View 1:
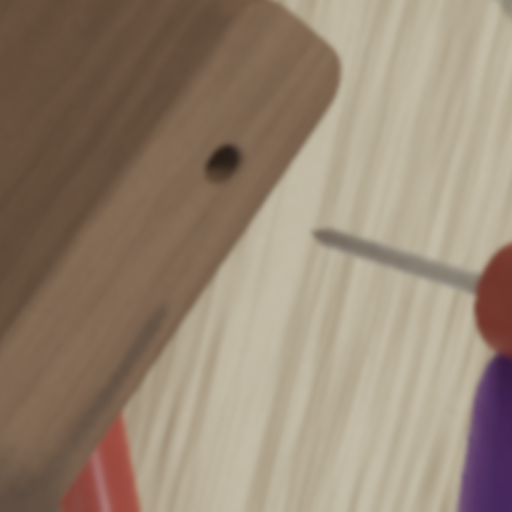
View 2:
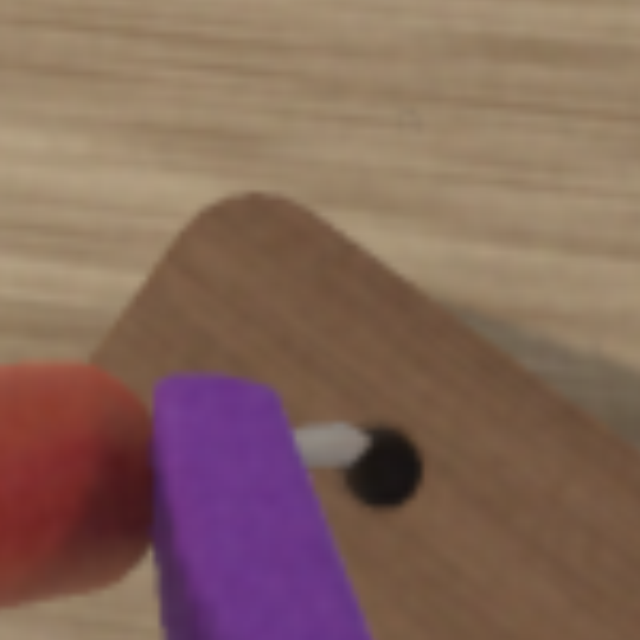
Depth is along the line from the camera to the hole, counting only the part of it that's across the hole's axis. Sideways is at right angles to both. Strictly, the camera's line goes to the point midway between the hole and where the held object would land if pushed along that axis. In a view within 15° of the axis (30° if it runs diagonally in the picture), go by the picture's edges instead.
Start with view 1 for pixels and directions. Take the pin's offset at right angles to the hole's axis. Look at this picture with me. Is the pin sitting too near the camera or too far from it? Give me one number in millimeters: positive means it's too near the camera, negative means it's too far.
-0.8 mm
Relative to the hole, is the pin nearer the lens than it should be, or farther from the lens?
Farther
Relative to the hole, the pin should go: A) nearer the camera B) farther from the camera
A
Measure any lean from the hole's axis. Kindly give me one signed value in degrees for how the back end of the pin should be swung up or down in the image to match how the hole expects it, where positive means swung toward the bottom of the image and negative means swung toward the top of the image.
+9.4°
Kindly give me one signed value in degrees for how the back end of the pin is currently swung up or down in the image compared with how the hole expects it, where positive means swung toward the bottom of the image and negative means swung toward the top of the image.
-9.4°
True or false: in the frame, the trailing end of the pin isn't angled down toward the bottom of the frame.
True
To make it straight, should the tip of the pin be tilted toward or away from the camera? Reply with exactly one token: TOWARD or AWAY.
TOWARD
